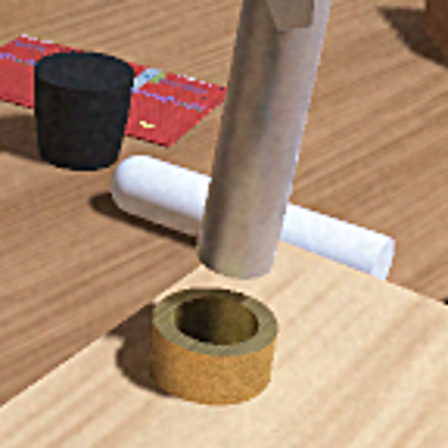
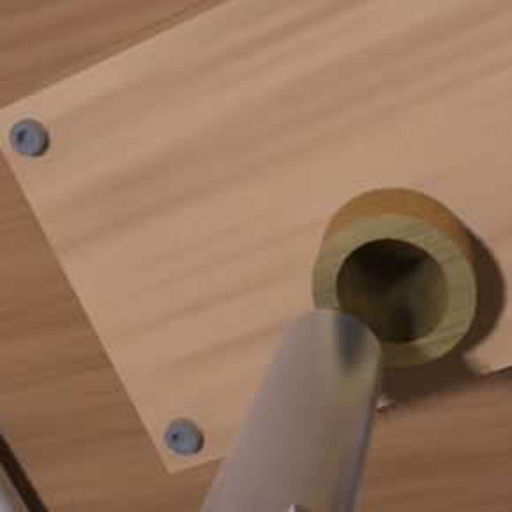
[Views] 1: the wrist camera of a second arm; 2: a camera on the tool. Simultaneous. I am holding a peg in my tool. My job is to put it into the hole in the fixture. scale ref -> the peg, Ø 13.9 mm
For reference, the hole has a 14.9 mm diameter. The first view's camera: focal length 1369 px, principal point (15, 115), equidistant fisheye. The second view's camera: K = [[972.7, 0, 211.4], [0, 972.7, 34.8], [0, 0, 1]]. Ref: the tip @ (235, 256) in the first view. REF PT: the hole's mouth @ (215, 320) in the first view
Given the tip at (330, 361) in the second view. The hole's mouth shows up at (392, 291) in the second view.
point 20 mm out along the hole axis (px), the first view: (229, 218)
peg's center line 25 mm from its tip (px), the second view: (296, 465)
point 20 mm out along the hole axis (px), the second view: (381, 370)
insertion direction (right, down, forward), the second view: [0.24, -0.19, 0.95]
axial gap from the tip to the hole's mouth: 7.4 mm
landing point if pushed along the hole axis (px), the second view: (336, 333)
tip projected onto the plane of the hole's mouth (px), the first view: (230, 292)

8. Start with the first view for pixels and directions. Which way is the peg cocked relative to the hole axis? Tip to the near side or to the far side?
far side

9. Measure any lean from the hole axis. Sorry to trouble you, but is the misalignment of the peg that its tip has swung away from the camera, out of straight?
Yes

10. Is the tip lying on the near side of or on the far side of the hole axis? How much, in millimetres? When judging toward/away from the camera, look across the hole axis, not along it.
far side, 9.8 mm

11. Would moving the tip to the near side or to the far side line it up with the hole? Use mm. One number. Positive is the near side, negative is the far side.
9.8

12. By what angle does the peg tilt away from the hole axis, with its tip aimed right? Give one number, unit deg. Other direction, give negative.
-3.7

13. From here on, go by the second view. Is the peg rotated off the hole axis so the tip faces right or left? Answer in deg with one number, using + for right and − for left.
1.8

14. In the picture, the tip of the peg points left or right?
right
